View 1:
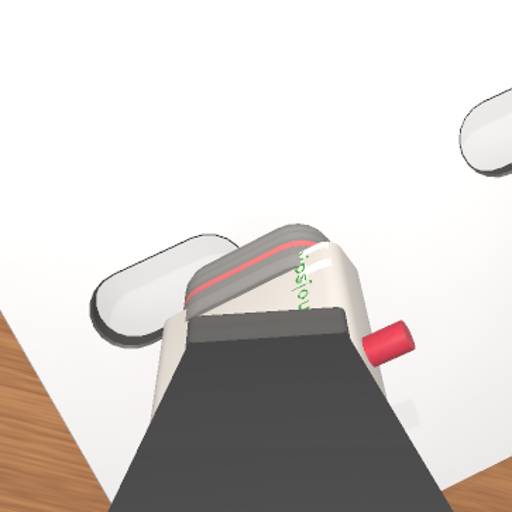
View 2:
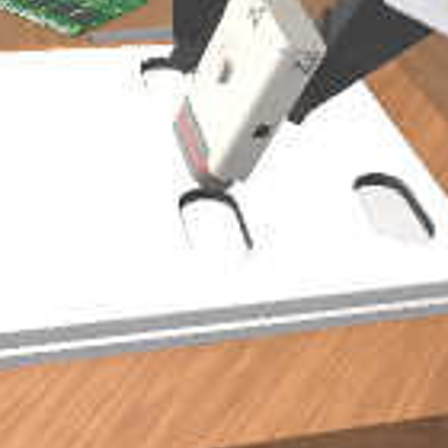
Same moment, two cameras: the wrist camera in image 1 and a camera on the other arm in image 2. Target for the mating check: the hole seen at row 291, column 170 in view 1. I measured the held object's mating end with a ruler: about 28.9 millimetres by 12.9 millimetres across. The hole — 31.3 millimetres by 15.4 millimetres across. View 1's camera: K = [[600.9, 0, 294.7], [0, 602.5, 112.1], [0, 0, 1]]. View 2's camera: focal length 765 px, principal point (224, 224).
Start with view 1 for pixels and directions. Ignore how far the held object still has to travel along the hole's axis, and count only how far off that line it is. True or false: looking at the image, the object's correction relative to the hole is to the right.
False

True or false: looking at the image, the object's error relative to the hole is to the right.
True

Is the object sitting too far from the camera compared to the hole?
No

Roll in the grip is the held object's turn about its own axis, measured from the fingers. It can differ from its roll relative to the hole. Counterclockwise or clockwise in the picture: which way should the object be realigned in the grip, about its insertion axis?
clockwise

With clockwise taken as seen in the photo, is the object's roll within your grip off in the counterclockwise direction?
Yes

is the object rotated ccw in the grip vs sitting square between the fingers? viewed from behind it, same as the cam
yes

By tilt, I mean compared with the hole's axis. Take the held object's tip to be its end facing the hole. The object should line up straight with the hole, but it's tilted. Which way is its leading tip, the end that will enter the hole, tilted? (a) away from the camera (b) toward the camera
b

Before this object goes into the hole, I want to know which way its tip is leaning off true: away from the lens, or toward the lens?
Toward the lens

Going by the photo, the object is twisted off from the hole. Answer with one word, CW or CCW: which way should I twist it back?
CW
